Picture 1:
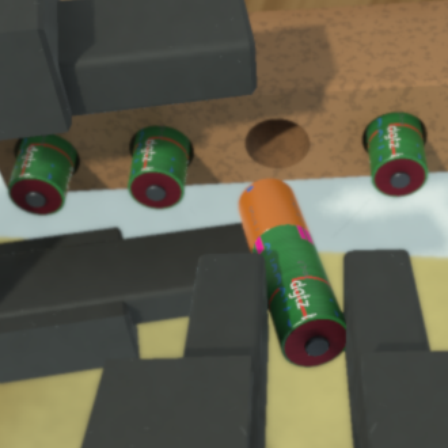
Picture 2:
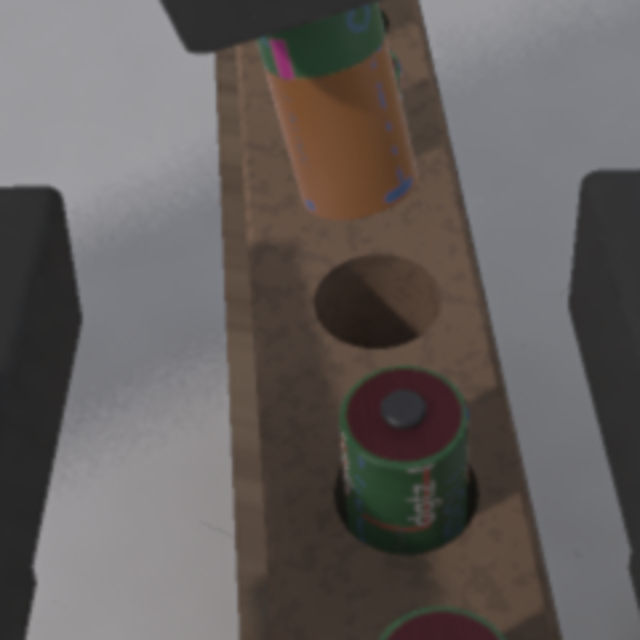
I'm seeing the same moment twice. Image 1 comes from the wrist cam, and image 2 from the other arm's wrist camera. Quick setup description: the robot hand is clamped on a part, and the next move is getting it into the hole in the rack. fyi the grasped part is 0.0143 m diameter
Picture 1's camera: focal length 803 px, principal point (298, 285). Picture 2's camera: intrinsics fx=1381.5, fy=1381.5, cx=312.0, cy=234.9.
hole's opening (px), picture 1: (277, 144)
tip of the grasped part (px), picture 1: (266, 202)
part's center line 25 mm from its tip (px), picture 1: (288, 265)
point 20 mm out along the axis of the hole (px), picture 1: (277, 197)
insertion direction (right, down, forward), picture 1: [-0.01, -0.78, 0.63]
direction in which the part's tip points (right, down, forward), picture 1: [-0.23, -0.64, 0.74]
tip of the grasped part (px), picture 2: (360, 189)
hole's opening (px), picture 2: (377, 300)
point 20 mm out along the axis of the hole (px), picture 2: (372, 192)
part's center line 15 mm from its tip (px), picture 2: (332, 80)
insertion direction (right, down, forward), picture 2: [0.07, 0.70, 0.71]
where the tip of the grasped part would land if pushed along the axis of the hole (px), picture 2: (367, 315)
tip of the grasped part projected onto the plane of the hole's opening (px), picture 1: (267, 140)
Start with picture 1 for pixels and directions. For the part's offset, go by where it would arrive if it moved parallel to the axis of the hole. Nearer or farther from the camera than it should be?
nearer
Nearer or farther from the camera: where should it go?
farther
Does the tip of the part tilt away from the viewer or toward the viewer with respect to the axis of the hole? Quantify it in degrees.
10° away
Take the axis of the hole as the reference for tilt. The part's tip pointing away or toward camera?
away
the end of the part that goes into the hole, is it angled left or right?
left
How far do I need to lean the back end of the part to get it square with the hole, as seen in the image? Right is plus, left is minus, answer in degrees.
-12°
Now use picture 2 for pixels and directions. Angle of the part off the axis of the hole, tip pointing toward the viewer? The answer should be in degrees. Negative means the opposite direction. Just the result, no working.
13
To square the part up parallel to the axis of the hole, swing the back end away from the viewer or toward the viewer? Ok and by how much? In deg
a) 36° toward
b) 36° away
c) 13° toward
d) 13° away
c
